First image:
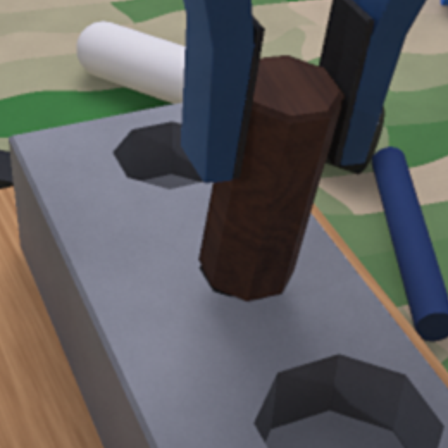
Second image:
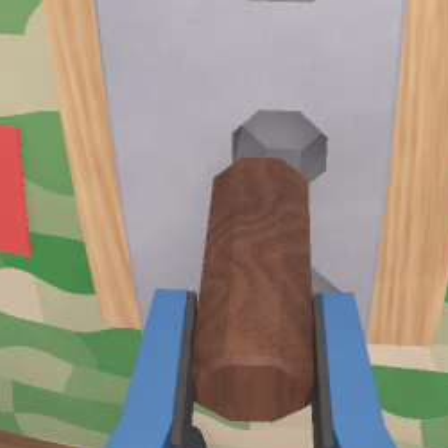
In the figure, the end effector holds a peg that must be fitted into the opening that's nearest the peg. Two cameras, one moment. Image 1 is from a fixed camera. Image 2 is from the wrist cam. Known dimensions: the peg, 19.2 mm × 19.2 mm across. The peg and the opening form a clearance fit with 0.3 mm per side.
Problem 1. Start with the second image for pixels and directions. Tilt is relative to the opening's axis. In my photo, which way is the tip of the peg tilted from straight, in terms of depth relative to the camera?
Toward the camera
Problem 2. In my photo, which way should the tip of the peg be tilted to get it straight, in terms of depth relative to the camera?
Away from the camera
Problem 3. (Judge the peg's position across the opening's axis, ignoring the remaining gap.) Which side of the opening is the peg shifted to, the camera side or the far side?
The far side, 6.2 mm.
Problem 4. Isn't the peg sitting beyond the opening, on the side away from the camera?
Yes
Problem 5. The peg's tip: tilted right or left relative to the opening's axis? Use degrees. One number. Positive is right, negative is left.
-4
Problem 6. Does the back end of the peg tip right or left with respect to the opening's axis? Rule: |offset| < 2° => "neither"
right
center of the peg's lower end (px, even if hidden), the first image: (245, 268)
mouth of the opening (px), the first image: (246, 269)
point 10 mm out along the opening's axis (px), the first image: (249, 234)
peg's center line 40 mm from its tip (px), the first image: (280, 122)
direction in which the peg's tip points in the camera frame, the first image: [-0.15, 0.72, 0.67]
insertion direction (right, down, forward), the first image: [-0.04, 0.78, 0.62]
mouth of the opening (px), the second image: (279, 152)
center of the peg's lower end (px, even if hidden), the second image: (260, 191)
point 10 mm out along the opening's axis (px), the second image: (275, 178)
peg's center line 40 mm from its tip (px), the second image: (253, 350)
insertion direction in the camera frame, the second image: [0.10, -0.60, 0.80]
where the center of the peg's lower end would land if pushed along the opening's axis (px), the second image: (263, 174)
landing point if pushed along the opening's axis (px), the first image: (244, 289)
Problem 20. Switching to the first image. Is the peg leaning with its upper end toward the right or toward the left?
Its upper end is leaning toward the right.
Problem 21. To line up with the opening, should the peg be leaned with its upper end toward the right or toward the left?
Its upper end should be leaned toward the left.
